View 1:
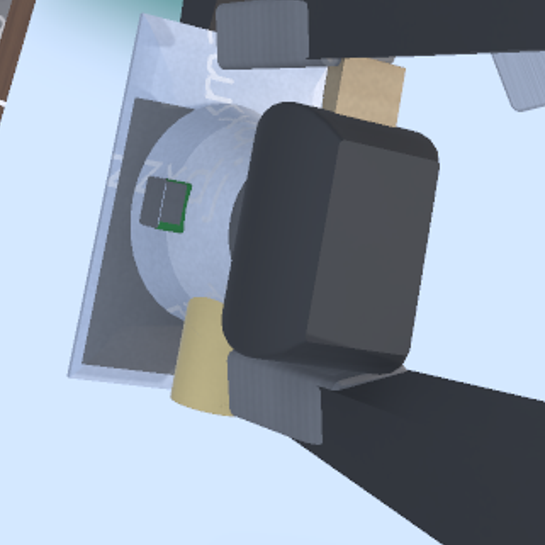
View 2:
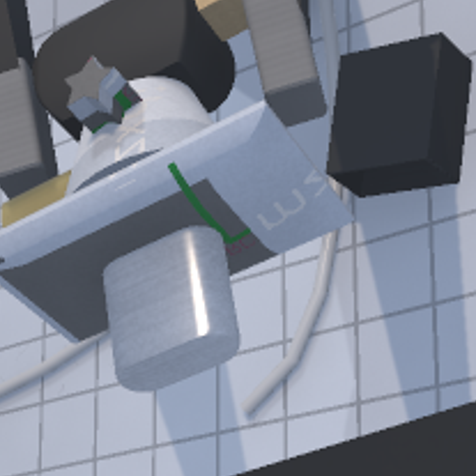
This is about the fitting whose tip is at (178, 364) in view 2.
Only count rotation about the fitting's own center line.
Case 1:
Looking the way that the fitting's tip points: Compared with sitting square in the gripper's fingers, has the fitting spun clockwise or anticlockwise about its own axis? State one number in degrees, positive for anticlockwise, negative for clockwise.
-14
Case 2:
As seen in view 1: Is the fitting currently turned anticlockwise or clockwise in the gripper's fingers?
clockwise
